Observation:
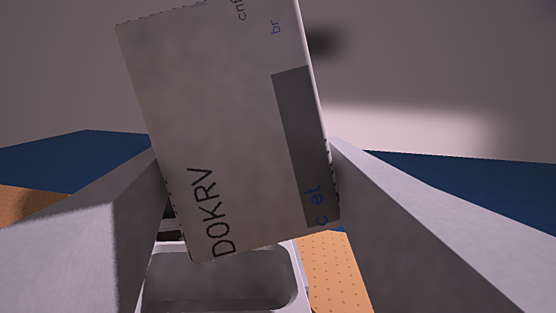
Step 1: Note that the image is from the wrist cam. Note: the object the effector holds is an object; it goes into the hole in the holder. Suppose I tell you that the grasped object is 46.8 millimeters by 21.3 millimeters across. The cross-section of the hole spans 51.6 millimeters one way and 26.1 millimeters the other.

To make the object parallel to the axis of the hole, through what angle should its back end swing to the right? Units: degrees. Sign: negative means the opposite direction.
13
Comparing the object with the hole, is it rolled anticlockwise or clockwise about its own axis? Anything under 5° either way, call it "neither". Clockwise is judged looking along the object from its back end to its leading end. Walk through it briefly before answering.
Across its leading end, its midline runs from (194, 243) to (335, 206)
Matched to the hole, that would run from (194, 241) to (336, 207)
So it's rolled about 2° anticlockwise
Answer: neither
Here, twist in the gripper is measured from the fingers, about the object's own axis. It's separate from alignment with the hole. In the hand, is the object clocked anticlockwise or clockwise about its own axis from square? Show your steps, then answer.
Across its leading end, its midline runs from (194, 243) to (335, 206)
Square in the fingers, that would run from (194, 241) to (336, 207)
So it's rolled about 2° anticlockwise
Answer: anticlockwise
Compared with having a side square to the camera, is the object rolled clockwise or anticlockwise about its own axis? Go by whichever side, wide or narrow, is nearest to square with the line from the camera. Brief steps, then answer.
Across its leading end, its midline runs from (194, 243) to (335, 206)
Square to the camera, that would run from (193, 245) to (333, 205)
So it's rolled about 3° clockwise
Answer: clockwise
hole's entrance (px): (209, 271)
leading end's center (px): (264, 225)
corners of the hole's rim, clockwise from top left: (146, 248), (281, 244), (294, 303), (110, 308)
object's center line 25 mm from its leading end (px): (244, 152)
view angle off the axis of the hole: 51°
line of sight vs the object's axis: 59°
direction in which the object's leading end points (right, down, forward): [0.25, 0.95, 0.16]
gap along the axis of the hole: 15.8 mm
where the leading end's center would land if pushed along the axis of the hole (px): (265, 269)
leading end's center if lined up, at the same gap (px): (206, 227)
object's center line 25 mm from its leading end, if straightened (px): (263, 149)
